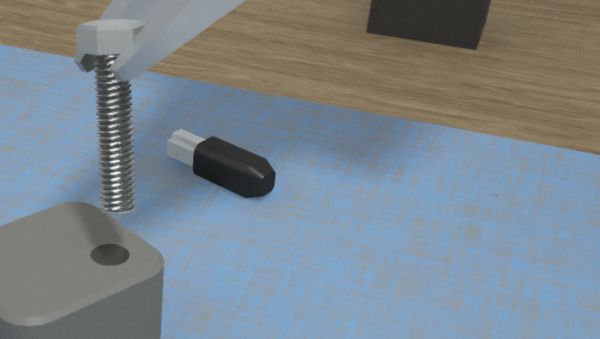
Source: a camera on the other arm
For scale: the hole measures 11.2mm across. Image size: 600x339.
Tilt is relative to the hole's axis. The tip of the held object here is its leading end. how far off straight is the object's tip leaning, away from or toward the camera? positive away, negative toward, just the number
-15°

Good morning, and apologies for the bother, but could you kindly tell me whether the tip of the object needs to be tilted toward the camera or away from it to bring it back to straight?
Away

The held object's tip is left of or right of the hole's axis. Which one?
Right

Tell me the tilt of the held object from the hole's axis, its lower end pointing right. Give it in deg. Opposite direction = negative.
3

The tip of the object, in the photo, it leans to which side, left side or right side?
right

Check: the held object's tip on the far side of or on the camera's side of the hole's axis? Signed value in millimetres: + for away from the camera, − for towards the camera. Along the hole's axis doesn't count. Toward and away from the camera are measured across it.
-2.2
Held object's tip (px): (118, 210)
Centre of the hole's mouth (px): (109, 254)
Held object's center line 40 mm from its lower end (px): (112, 61)
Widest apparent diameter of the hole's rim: 39 px
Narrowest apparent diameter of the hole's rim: 22 px
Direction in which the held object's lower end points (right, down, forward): [0.04, 0.94, 0.35]
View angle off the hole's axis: 56 deg
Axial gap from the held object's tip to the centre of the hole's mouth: 16.2 mm
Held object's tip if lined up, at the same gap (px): (110, 205)
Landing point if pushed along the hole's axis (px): (117, 259)
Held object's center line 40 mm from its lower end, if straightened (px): (119, 72)
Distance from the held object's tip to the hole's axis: 3.1 mm
